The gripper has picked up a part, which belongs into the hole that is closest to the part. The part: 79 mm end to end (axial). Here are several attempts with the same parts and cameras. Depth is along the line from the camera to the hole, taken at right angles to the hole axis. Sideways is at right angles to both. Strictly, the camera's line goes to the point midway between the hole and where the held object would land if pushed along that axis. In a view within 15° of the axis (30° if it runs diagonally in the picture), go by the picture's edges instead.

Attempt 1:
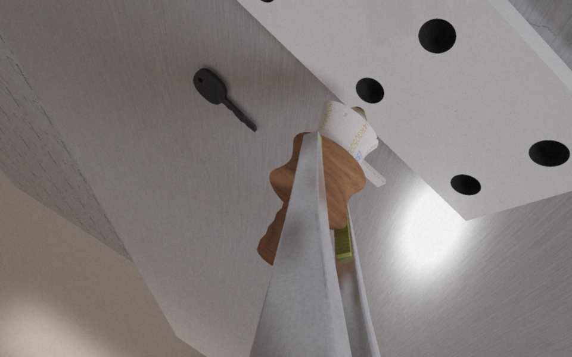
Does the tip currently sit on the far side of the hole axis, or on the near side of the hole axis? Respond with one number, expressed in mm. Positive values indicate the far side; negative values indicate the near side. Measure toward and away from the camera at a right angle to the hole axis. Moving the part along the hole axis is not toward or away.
-1.2
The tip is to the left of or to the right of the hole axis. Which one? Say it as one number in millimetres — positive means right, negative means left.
1.3
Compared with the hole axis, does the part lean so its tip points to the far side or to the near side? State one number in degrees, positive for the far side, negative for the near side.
2
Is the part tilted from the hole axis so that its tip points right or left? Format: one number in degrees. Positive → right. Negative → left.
-3
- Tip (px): x=357, y=113
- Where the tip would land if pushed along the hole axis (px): x=373, y=90
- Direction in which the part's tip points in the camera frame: [0.44, -0.69, 0.57]
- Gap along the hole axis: 17.7 mm

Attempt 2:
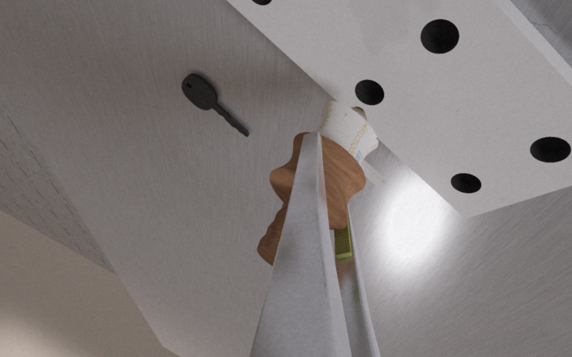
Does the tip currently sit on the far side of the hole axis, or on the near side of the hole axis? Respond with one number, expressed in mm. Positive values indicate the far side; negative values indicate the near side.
0.0
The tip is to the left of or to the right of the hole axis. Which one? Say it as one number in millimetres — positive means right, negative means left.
0.0
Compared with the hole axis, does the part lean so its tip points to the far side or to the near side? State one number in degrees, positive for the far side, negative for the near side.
0
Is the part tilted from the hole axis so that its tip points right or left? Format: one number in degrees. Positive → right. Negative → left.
0
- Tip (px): x=357, y=113
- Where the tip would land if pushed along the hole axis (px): x=369, y=92
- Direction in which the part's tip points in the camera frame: [0.44, -0.69, 0.57]
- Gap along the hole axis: 15.8 mm

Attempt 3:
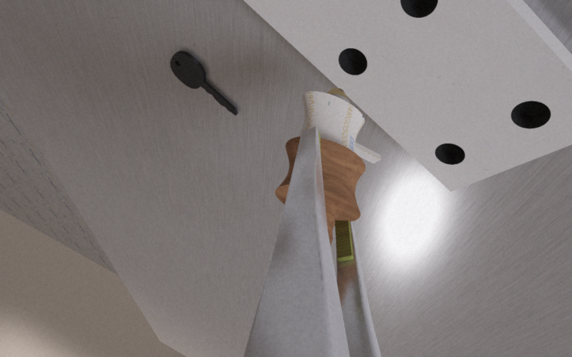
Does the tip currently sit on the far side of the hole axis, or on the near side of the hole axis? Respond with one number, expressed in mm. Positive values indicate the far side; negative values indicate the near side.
-0.7
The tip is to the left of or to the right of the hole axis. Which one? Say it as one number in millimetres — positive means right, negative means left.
1.7
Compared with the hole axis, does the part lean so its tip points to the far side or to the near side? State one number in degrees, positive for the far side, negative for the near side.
-5
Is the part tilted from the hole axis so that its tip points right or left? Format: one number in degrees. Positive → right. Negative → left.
-18
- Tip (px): x=336, y=93
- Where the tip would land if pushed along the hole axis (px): x=356, y=62
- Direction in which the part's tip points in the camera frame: [0.19, -0.87, 0.47]
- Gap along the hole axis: 24.7 mm

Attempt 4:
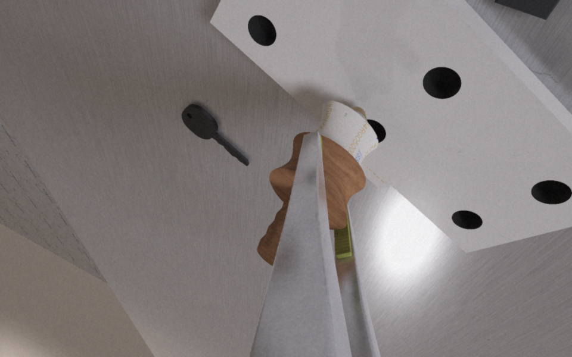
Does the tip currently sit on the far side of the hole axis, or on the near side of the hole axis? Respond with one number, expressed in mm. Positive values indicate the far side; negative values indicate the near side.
-10.2
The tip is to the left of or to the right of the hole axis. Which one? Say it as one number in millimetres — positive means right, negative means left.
-9.2
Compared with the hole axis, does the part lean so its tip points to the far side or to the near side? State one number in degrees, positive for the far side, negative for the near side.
-1
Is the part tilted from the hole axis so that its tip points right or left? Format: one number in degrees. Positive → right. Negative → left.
0
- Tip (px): x=357, y=113
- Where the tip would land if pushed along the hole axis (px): x=361, y=107
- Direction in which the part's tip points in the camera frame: [0.44, -0.69, 0.57]
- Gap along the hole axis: 4.6 mm

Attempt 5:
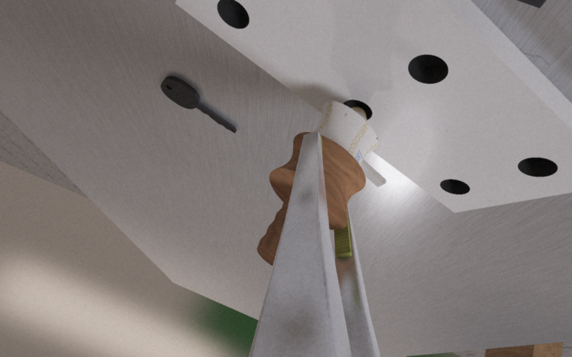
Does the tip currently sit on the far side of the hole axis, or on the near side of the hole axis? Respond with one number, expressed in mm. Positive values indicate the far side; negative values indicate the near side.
-2.6
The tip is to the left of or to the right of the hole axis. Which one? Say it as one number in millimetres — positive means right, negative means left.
0.7
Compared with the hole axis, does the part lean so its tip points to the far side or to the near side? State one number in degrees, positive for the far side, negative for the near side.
11
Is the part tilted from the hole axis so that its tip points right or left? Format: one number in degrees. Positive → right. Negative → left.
5
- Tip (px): x=357, y=113
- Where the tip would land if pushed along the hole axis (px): x=359, y=107
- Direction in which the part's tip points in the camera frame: [0.44, -0.69, 0.57]
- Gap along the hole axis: 3.2 mm

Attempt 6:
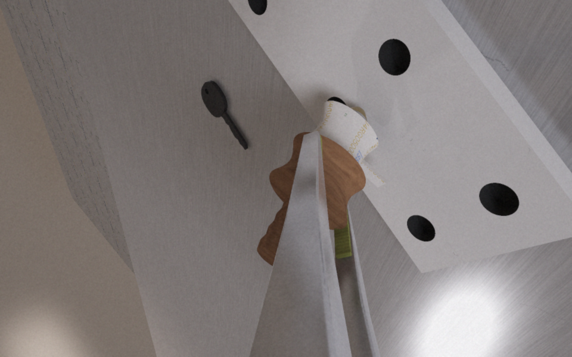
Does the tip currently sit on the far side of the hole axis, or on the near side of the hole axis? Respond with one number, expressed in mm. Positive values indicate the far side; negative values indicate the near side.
-13.1
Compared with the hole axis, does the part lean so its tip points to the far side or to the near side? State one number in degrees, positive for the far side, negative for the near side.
5
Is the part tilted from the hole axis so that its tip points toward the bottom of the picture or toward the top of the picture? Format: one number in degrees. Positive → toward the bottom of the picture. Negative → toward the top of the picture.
-20
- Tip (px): x=357, y=113
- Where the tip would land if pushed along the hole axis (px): x=361, y=111
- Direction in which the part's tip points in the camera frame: [0.44, -0.69, 0.57]
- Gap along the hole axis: 2.8 mm

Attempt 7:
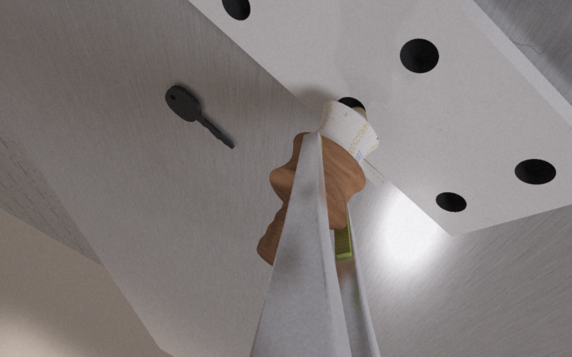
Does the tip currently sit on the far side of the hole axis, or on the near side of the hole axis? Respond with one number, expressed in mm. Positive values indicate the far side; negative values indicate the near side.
-2.8
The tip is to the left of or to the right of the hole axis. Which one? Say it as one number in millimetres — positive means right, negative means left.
3.5
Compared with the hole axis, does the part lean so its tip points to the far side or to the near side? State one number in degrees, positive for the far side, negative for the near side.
0
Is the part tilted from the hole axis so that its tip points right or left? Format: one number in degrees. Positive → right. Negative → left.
0
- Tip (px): x=358, y=113
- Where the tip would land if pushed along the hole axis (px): x=360, y=109
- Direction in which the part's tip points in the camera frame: [0.45, -0.69, 0.57]
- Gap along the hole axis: 2.5 mm
